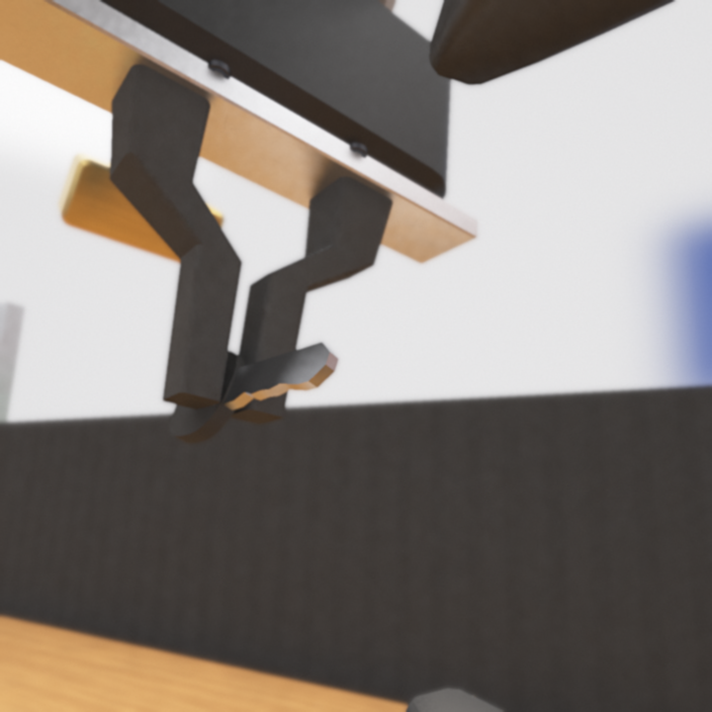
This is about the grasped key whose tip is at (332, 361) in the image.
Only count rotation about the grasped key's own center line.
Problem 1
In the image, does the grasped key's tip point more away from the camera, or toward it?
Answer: Toward

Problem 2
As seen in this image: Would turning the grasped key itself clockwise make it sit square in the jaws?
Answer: No
